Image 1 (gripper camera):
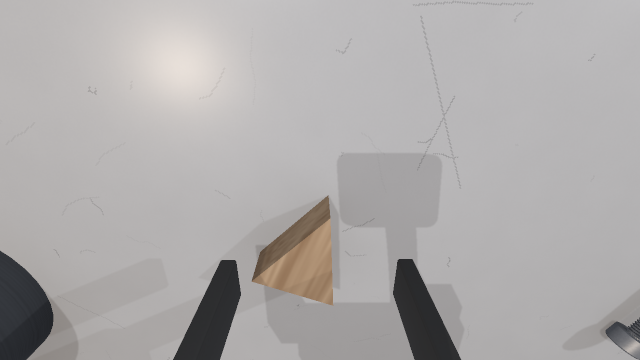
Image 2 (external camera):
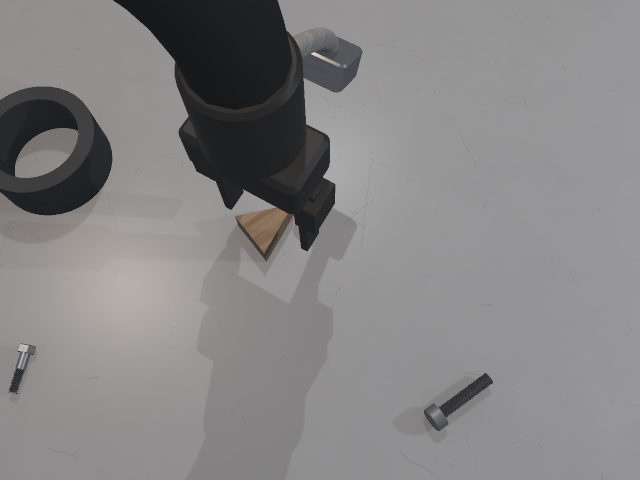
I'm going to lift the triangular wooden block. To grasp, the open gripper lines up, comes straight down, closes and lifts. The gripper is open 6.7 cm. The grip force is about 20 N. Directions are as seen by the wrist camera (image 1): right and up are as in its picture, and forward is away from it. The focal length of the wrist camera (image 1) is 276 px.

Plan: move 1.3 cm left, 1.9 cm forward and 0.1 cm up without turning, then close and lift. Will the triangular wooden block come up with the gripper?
Yes

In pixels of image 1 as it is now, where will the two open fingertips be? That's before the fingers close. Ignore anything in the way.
[224, 261] and [357, 260]

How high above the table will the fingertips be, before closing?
1.2 cm

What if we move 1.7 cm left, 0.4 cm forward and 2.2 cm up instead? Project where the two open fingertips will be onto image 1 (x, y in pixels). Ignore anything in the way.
[204, 223] and [354, 223]

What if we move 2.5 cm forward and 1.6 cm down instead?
[254, 290] and [381, 289]

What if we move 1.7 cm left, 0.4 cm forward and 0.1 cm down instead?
[205, 274] and [355, 273]

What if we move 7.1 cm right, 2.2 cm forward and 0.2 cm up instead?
[390, 257] and [519, 256]

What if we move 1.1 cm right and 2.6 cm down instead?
[264, 335] and [418, 334]

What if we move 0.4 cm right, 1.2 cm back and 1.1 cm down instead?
[241, 315] and [412, 314]
